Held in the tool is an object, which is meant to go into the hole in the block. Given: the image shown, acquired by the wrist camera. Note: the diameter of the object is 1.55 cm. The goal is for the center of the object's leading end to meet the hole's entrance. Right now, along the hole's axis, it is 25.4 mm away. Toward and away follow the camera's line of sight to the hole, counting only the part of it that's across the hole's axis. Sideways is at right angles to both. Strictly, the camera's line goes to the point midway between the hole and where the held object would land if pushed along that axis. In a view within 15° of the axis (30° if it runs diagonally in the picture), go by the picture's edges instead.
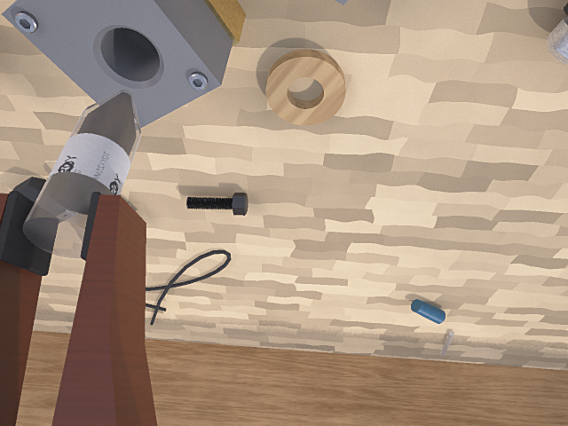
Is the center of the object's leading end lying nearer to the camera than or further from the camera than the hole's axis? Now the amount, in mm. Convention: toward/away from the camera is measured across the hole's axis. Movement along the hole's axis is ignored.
7.5 mm nearer
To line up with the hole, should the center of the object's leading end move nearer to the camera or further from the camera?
further
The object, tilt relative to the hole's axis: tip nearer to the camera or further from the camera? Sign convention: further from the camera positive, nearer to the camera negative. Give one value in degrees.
-1
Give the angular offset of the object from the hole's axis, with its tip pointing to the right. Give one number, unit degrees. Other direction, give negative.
-2
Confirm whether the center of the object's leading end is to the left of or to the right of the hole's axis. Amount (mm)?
4.0 mm right
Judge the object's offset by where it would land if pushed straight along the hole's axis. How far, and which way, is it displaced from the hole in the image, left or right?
4.0 mm right
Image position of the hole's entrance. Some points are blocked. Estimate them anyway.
(129, 58)
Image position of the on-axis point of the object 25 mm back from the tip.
(98, 156)
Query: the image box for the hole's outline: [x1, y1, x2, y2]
[98, 30, 158, 84]
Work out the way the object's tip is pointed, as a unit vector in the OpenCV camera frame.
[0.05, -0.79, 0.61]
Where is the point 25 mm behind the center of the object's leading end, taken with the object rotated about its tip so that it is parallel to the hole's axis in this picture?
(96, 154)
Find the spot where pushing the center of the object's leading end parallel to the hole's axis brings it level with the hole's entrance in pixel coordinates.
(149, 49)
